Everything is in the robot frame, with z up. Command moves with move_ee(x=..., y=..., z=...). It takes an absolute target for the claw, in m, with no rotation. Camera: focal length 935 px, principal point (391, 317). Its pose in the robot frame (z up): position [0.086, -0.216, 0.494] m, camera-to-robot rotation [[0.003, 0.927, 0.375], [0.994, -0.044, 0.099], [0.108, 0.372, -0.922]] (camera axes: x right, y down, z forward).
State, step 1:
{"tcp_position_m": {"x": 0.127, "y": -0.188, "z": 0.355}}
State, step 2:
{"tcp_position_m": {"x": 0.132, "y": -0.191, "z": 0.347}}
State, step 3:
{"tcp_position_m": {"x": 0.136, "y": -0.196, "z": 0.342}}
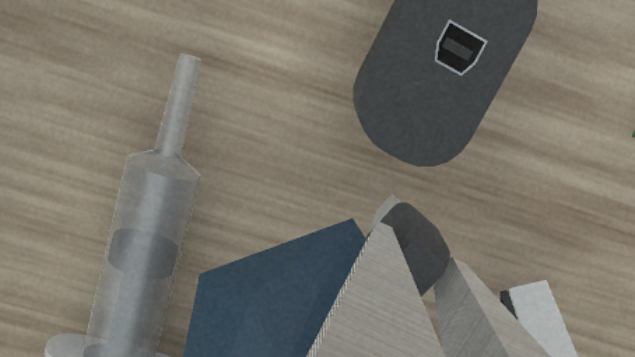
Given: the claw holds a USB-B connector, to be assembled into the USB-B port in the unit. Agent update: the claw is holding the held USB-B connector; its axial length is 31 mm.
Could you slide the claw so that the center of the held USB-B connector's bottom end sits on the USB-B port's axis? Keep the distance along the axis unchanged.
move_ee(x=0.107, y=-0.180, z=0.342)
